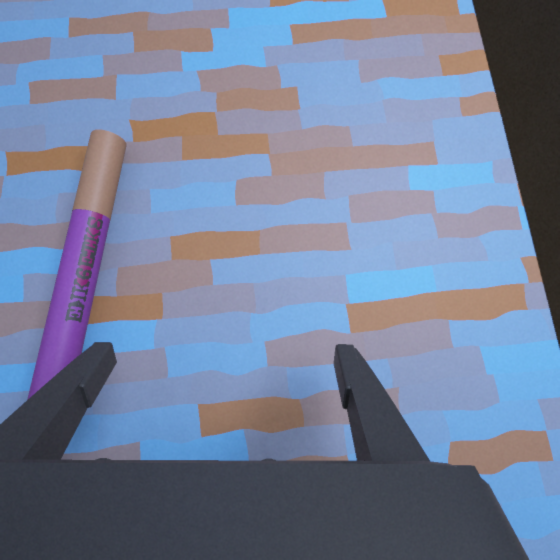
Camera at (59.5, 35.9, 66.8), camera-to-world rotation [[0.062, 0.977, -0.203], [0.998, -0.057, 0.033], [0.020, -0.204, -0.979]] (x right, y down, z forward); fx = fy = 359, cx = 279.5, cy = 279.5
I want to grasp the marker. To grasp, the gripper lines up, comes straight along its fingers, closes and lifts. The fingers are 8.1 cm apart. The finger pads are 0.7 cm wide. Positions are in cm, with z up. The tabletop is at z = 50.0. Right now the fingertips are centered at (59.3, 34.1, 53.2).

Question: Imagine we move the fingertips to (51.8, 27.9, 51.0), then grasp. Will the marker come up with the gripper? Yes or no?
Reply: Yes

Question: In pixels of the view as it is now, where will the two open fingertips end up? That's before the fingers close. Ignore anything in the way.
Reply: (2, 196) and (178, 199)

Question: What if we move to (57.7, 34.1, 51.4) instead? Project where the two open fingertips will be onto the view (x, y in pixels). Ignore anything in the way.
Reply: (134, 314) and (323, 316)

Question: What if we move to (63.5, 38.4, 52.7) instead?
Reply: (237, 462) and (459, 463)

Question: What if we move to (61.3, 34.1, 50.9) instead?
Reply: (137, 401) and (329, 402)

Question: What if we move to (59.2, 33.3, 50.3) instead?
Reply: (124, 351) and (305, 353)

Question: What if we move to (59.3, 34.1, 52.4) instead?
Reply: (123, 352) and (331, 354)

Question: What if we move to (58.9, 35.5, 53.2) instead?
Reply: (152, 338) and (369, 340)
